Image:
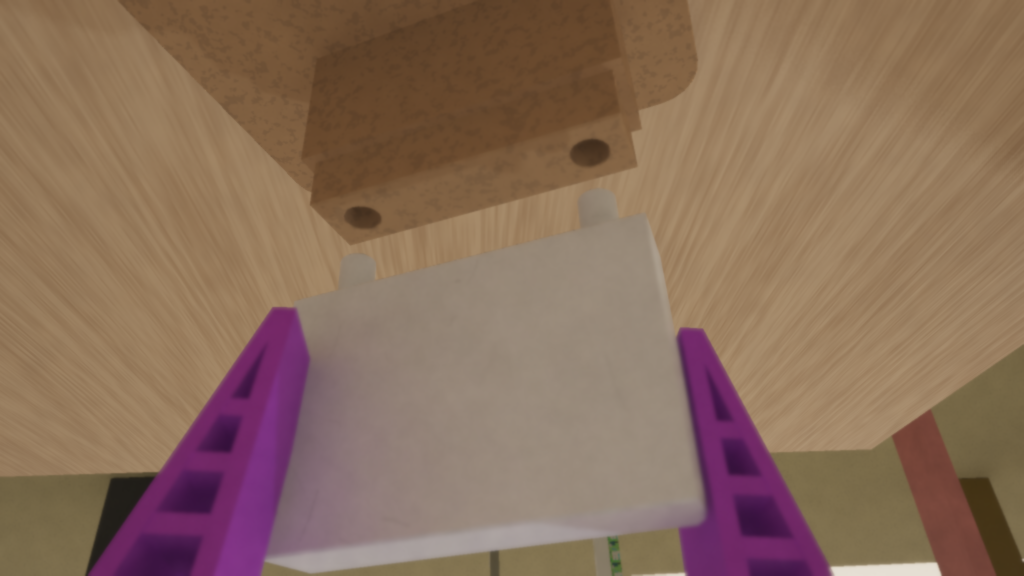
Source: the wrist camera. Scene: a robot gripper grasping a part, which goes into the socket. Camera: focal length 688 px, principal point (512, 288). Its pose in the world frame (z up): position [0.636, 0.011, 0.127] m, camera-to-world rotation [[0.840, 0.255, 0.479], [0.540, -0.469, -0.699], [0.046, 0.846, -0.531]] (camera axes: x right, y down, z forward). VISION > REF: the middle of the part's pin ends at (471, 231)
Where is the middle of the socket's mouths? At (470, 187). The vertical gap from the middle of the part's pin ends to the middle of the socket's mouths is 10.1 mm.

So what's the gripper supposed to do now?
It's lined up and straight, so slide it straight in.

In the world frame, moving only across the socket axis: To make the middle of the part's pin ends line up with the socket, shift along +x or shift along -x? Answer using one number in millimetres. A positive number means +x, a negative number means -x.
0

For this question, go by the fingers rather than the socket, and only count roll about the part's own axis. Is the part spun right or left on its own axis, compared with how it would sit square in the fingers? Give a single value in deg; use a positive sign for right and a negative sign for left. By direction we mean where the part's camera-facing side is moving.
-23

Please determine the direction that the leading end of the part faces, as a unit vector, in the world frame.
[0.00, 0.00, -1.00]

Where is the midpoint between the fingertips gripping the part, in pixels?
(488, 349)

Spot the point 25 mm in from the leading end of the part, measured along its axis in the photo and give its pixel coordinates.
(473, 356)

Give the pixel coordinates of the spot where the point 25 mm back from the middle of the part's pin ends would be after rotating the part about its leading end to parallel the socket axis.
(473, 356)

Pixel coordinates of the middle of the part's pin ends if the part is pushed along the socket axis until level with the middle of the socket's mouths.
(470, 187)

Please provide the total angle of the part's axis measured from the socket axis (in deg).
0
